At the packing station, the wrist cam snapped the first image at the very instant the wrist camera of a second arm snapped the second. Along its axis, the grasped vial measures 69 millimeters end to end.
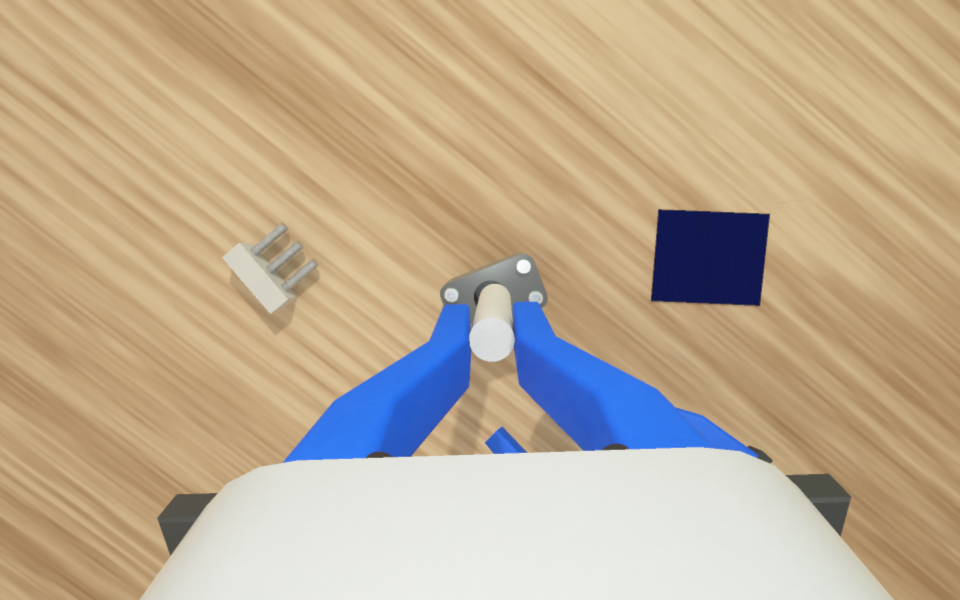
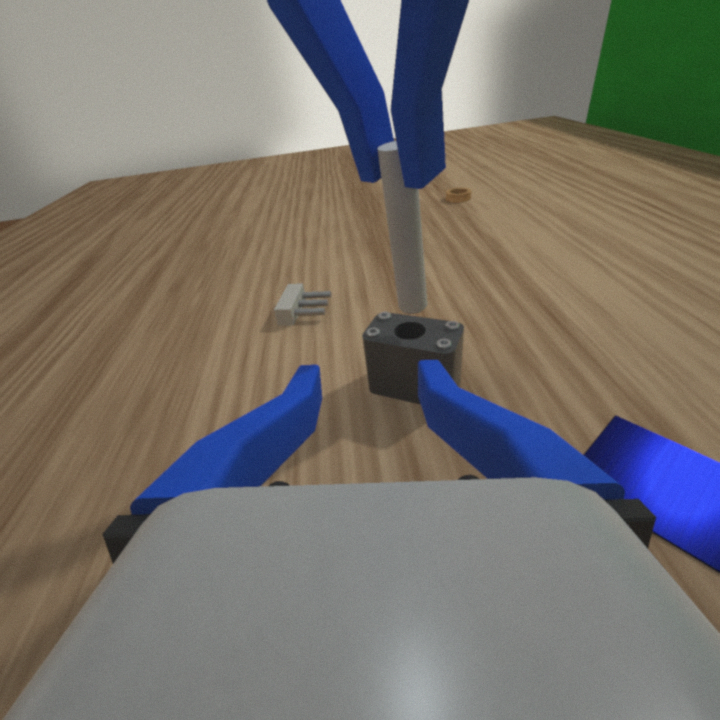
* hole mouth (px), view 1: (490, 297)
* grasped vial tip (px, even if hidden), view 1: (495, 298)
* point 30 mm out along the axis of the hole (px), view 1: (490, 305)
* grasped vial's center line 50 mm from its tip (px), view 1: (492, 325)
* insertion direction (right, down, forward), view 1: [0.02, -0.12, 0.99]
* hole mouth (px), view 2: (409, 330)
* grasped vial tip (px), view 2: (413, 306)
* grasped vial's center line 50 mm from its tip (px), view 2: (401, 197)
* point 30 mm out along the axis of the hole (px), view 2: (407, 274)
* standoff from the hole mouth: 0.0138 m
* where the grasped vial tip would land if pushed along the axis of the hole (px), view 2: (413, 331)
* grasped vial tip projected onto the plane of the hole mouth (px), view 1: (494, 295)
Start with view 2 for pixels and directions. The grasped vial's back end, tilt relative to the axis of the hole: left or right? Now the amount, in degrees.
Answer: left, 3.6°
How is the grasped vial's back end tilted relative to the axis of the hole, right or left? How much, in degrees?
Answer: left, 3.6°
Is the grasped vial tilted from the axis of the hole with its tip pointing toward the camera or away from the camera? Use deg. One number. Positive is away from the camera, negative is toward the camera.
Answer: +1.7
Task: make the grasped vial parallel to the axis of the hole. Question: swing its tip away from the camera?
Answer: no
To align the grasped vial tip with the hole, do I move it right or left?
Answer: left
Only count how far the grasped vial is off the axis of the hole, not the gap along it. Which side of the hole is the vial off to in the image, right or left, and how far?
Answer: Right, 2.0 mm
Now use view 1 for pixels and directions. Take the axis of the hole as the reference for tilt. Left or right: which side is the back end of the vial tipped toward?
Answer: Left
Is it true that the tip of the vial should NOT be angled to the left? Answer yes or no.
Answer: no
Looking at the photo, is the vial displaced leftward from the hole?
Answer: No
